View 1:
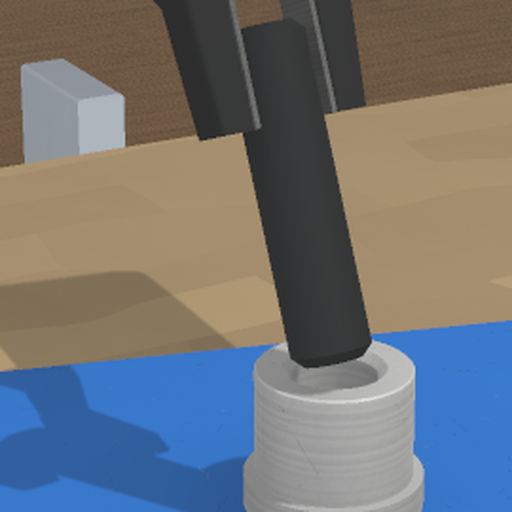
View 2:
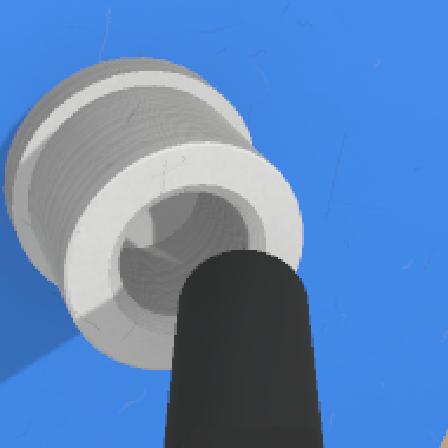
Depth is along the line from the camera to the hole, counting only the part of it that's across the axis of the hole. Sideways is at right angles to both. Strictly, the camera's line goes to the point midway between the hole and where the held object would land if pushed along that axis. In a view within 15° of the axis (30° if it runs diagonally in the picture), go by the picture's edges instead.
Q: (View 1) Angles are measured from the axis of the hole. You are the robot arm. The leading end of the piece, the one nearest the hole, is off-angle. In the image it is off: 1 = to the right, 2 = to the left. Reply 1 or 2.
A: 1
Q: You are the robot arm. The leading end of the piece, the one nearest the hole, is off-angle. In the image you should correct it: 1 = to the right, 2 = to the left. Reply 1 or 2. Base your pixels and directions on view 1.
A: 2
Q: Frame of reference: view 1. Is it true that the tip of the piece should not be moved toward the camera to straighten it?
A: Yes
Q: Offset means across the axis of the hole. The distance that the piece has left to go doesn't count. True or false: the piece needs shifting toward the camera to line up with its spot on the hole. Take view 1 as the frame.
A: False
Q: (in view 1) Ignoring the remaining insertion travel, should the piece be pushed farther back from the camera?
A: Yes.
